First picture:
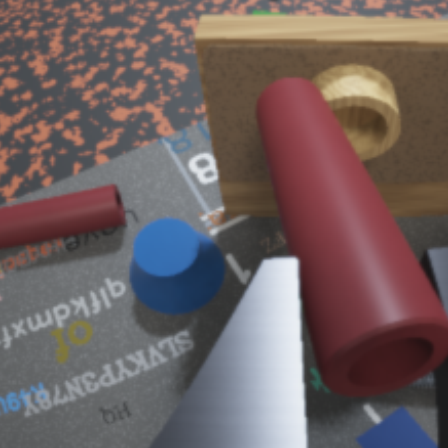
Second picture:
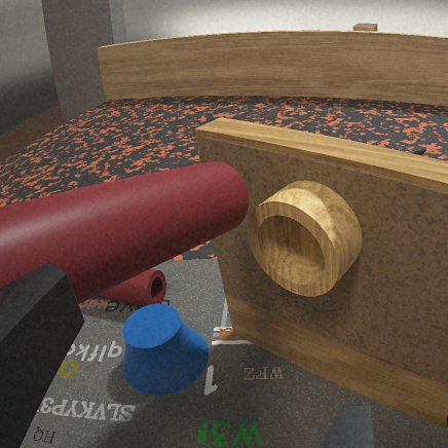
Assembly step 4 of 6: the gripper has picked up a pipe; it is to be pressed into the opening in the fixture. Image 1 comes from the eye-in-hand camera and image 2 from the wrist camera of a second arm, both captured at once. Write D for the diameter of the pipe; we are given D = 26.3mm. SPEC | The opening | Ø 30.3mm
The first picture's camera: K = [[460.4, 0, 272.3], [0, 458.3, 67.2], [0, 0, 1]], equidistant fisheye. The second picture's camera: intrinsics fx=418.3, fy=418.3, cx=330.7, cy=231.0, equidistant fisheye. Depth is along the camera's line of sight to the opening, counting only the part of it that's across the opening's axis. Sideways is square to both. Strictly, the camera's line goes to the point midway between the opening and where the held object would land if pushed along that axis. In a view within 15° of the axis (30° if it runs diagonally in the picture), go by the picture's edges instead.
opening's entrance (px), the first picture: (351, 131)
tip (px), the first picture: (290, 109)
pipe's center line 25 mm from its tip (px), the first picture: (304, 143)
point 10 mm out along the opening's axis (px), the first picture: (353, 149)
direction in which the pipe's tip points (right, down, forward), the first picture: [-0.14, -0.35, 0.92]
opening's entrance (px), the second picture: (290, 251)
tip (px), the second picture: (217, 197)
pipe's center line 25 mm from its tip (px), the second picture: (176, 210)
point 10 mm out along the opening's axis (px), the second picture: (274, 265)
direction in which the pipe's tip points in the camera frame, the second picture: [0.30, -0.24, 0.92]
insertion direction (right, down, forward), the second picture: [0.50, -0.48, 0.72]
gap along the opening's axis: 0.0082 m
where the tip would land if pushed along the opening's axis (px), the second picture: (232, 188)
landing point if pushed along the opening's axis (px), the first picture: (291, 94)
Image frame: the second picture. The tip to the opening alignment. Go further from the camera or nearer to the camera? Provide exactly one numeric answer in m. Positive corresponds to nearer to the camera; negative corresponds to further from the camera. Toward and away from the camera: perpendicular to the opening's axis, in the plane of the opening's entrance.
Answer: 0.0048
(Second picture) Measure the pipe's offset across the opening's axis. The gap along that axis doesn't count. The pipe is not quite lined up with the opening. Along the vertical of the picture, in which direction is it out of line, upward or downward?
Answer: Upward
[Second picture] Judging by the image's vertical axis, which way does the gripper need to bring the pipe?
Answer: Down
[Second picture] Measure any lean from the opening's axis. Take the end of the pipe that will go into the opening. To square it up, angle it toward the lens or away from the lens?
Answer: Toward the lens
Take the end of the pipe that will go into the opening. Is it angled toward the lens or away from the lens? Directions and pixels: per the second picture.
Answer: Away from the lens
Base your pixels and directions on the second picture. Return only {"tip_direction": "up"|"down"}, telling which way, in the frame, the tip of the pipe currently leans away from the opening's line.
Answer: {"tip_direction": "down"}
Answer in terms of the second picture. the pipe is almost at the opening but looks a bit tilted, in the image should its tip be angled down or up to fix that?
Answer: its tip should be angled up.
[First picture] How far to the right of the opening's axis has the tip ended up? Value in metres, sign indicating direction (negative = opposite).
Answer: -0.0236
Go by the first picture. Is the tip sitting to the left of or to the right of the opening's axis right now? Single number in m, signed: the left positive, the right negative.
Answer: 0.0236
